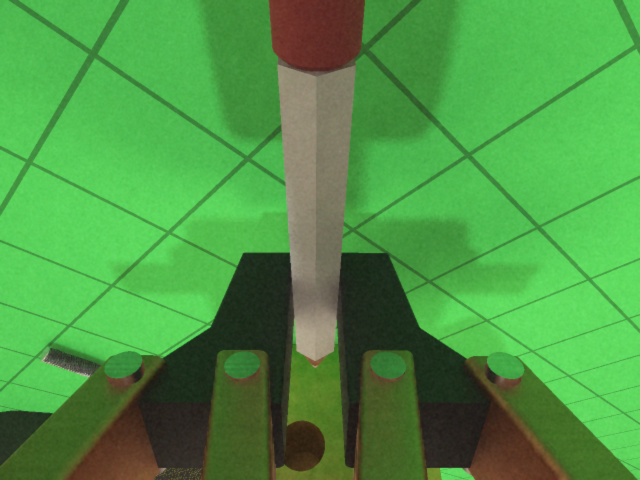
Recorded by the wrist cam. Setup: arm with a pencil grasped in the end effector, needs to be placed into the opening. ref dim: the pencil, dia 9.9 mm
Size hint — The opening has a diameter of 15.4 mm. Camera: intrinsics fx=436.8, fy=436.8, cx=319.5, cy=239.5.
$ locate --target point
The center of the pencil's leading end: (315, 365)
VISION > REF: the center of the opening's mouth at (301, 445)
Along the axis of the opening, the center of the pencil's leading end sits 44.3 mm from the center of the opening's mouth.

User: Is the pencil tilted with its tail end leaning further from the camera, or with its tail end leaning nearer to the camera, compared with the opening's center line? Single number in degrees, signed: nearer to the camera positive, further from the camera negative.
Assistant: 0

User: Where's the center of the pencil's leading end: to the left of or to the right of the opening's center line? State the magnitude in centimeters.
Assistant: right, 0.47 cm

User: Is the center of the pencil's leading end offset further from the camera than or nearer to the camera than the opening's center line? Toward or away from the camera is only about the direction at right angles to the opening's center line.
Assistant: further

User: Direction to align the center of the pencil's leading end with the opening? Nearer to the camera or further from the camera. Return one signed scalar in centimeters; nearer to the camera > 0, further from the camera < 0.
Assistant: 0.70

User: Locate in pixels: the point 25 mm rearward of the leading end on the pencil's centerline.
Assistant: (315, 316)

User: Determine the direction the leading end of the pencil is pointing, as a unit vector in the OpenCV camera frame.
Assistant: [-0.01, 0.64, 0.76]

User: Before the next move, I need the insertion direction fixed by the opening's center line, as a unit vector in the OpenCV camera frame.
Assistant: [-0.01, 0.64, 0.76]

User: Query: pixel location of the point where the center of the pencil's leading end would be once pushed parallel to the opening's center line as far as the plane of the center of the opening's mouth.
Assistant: (314, 422)

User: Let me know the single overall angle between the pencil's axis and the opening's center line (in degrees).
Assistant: 0°
